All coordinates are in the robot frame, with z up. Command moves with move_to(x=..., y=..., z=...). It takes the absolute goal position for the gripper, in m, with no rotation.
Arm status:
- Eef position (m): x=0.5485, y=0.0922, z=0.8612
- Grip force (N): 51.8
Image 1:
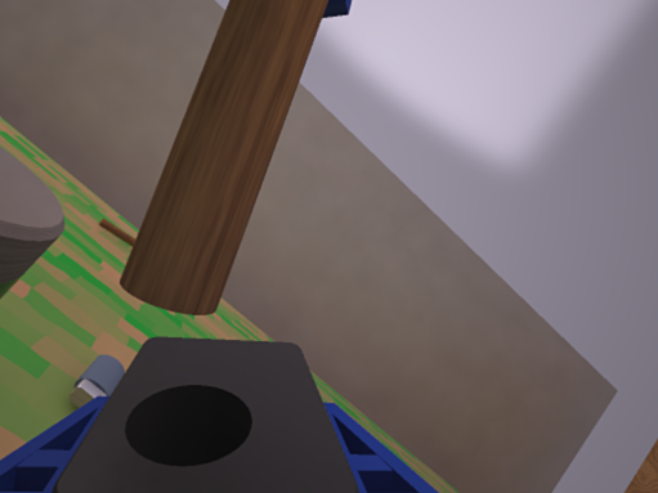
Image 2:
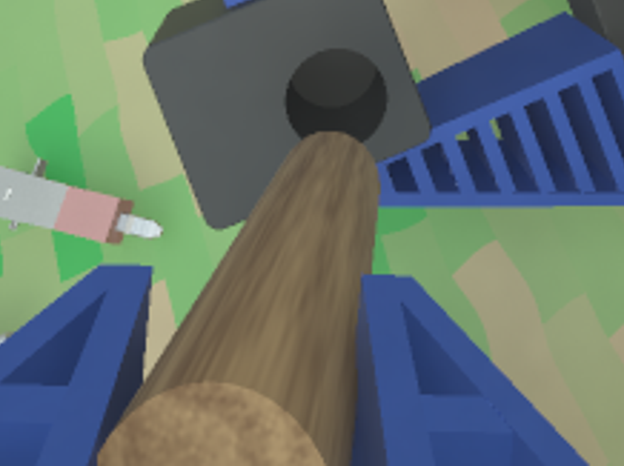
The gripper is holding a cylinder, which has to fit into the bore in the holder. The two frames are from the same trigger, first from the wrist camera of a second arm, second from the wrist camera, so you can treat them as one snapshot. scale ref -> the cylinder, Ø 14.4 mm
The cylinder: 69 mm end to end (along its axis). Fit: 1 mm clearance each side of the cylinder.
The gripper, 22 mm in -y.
move_to(x=0.5485, y=0.0702, z=0.8612)

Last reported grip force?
51.8 N
